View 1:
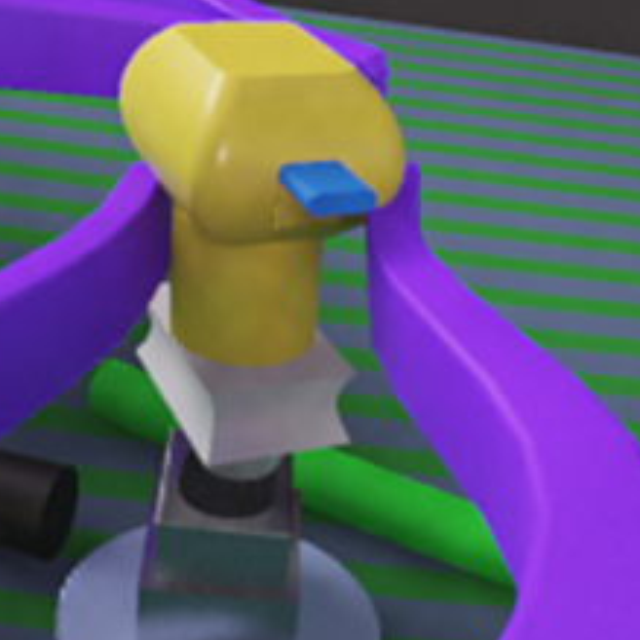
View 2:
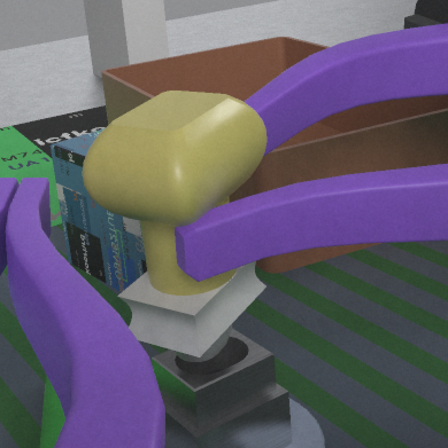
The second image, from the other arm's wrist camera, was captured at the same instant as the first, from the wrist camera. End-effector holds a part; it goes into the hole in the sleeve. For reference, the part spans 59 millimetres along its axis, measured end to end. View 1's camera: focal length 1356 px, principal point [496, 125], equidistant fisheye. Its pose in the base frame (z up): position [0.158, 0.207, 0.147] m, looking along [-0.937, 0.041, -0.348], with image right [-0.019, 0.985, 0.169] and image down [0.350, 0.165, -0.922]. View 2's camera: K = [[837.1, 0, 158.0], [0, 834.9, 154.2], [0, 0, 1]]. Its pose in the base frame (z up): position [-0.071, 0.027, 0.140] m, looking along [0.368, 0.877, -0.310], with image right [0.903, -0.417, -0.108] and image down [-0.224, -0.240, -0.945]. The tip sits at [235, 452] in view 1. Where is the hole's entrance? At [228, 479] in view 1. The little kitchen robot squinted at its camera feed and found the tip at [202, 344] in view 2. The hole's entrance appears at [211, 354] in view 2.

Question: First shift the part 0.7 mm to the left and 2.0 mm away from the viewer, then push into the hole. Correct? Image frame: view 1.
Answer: Not yet. That move goes the wrong way. Swing the part's tail end 2.1° to the right and 2.7° toward the viewer, pivoting on its tip. Twist it 23.4° clockwise, as seen from its tail end. Shift the part 0.7 mm to the left and 2.0 mm toward the viewer. Then push it straight in.

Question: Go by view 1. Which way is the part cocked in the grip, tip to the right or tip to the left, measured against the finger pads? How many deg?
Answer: 7.3° left

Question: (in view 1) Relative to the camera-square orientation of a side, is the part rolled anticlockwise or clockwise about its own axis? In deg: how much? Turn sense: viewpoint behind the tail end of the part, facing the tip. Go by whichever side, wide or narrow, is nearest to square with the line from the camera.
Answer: 21.9° anticlockwise

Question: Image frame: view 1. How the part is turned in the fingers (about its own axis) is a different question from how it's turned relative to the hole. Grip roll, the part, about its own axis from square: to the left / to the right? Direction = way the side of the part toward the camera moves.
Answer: Right
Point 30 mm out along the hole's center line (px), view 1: [245, 295]
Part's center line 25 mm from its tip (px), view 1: [243, 295]
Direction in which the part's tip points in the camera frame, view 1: [-0.13, 0.94, 0.31]
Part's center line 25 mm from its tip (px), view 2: [189, 252]
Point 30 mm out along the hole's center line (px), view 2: [200, 240]
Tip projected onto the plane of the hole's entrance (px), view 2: [203, 356]
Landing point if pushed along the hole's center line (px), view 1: [233, 471]
